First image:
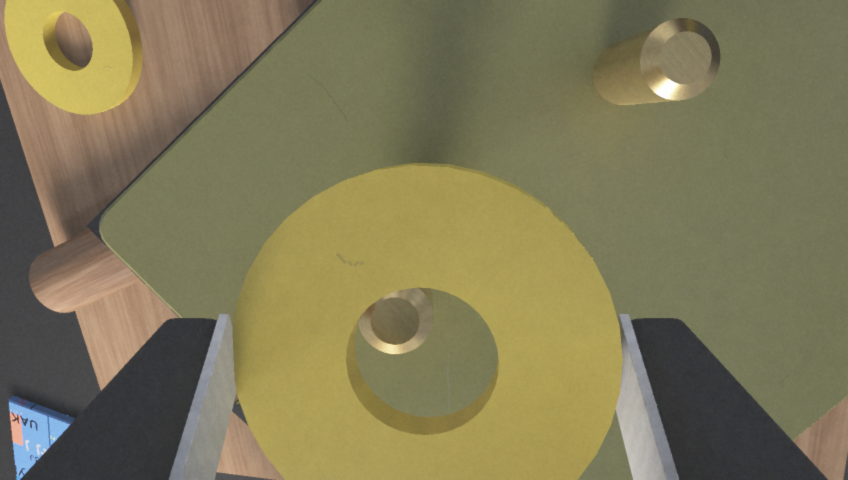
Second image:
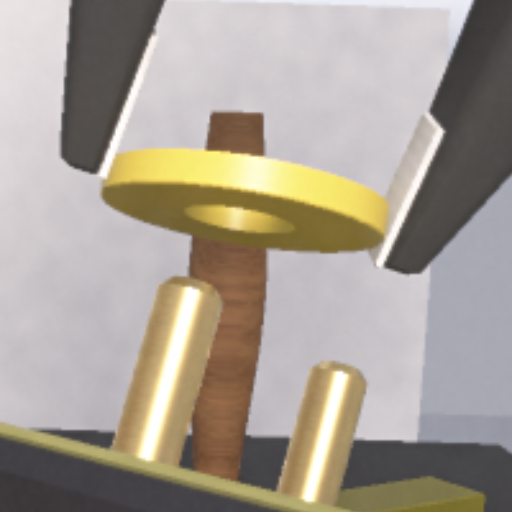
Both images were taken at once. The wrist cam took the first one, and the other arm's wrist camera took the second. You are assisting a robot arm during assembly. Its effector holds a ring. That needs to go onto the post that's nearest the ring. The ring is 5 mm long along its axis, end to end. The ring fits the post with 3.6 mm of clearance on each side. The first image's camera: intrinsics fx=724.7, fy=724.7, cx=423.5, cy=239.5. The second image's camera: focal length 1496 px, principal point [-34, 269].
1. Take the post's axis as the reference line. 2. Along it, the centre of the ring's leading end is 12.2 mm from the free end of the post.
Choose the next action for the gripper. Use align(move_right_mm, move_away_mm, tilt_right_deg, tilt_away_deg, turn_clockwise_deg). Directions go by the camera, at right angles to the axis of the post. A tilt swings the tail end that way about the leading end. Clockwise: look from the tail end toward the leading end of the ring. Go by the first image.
align(-4.4, 0.2, 6, -1, 0)
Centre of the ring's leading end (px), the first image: [426, 348]
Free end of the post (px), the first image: [394, 321]
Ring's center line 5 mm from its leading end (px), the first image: [421, 361]
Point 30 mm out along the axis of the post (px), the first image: [383, 401]
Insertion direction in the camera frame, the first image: [0.00, -0.16, 0.99]
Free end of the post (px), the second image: [193, 282]
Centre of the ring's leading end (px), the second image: [239, 219]
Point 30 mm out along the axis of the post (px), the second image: [242, 110]
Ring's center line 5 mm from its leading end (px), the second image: [244, 190]
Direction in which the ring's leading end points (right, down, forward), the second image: [-0.19, 0.97, -0.13]
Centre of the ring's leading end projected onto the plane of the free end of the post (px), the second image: [219, 290]
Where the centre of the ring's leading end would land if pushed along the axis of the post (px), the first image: [425, 322]
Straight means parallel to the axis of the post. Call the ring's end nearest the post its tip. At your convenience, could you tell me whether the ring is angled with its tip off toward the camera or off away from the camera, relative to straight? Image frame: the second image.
Away
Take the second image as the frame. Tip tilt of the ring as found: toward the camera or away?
As found, the tip is tilted 2° away from the camera.
